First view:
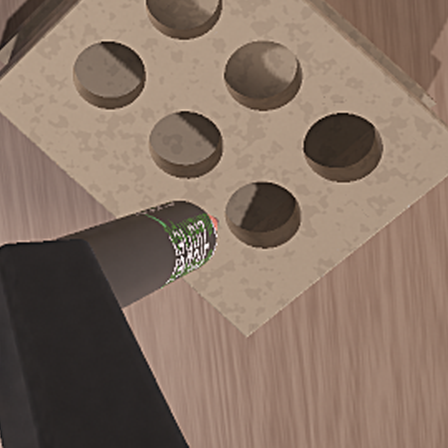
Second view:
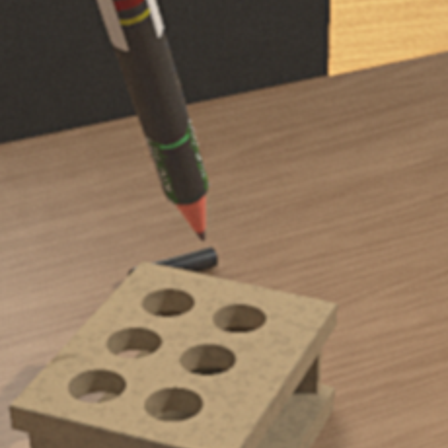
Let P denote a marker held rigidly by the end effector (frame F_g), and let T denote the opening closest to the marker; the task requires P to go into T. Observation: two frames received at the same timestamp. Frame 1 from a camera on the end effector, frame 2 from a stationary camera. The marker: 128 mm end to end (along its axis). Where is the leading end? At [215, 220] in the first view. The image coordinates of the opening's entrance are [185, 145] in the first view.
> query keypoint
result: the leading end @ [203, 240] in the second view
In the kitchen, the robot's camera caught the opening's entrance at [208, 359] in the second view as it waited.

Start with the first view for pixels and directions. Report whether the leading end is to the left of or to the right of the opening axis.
Right
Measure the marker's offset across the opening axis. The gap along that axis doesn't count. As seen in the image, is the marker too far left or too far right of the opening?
Too far right
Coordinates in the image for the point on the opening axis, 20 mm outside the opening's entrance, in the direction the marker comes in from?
[191, 184]
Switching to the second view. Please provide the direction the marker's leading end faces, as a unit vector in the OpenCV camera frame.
[0.10, 0.52, 0.85]
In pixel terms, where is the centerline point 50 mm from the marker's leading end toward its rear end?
[161, 109]
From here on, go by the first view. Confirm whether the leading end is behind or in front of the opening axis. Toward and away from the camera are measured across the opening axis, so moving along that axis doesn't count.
Behind
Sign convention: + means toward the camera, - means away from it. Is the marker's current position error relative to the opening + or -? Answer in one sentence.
The error is -.
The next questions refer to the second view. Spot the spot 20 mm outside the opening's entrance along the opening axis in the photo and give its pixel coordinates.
[206, 295]
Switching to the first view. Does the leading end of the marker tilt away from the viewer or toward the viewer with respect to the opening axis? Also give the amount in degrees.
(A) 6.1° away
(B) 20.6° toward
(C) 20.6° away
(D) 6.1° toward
C
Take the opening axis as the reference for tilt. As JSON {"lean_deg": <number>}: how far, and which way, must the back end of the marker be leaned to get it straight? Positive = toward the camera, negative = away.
{"lean_deg": -20.6}
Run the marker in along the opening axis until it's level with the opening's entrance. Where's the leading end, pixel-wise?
[201, 148]
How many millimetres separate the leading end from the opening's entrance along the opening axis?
34 mm
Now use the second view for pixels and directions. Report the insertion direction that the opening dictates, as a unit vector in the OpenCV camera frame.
[-0.03, 0.83, 0.56]
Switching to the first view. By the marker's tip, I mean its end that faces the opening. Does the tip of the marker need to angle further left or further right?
Further left
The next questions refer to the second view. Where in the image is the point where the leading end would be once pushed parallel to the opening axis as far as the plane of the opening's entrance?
[206, 352]
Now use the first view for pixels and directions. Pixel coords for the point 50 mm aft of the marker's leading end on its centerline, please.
[127, 258]
